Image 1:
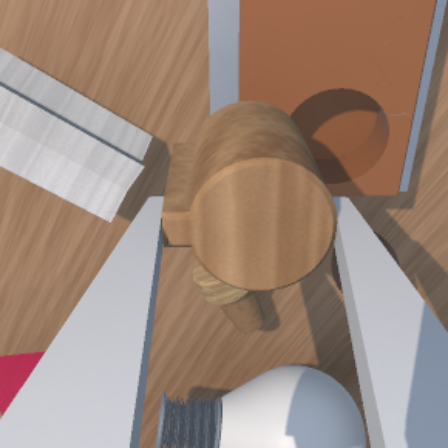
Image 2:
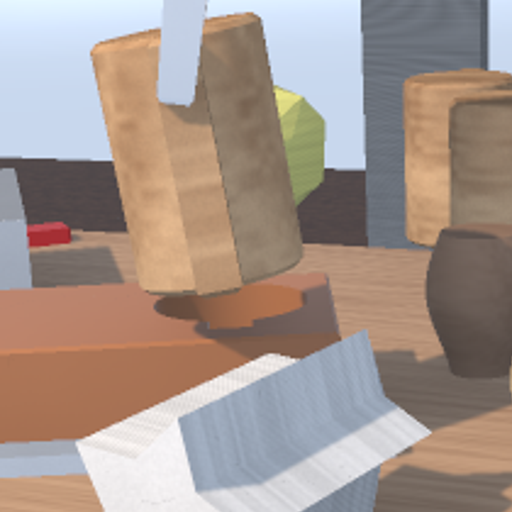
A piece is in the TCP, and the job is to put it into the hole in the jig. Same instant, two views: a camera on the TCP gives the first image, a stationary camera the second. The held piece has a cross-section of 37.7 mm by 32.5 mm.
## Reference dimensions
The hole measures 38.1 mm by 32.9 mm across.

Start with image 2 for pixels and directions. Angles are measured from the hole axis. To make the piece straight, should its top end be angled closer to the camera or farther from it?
It should be angled closer to the camera.
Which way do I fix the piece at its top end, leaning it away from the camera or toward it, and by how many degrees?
Toward the camera, 2°
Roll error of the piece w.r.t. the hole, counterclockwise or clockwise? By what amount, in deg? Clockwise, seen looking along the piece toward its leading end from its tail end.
0°
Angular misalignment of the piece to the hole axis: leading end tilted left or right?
Right
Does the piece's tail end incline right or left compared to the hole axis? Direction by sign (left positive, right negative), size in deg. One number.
+8
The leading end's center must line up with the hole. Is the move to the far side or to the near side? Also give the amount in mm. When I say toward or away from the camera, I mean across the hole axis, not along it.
Far side, 27 mm
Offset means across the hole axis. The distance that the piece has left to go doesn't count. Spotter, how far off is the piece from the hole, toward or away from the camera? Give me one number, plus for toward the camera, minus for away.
+27 mm
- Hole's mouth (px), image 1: [335, 138]
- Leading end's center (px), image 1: [248, 154]
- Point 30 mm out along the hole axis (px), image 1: [353, 189]
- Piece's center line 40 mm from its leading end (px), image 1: [260, 216]
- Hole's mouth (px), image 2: [231, 301]
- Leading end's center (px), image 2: [222, 274]
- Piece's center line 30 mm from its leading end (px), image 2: [192, 120]
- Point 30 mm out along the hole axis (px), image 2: [222, 158]
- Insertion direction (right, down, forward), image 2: [0.05, 0.94, 0.35]
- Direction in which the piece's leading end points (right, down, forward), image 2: [0.19, 0.93, 0.31]
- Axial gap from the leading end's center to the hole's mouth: 12 mm
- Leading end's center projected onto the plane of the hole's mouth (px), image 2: [226, 335]
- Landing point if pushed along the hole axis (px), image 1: [247, 135]
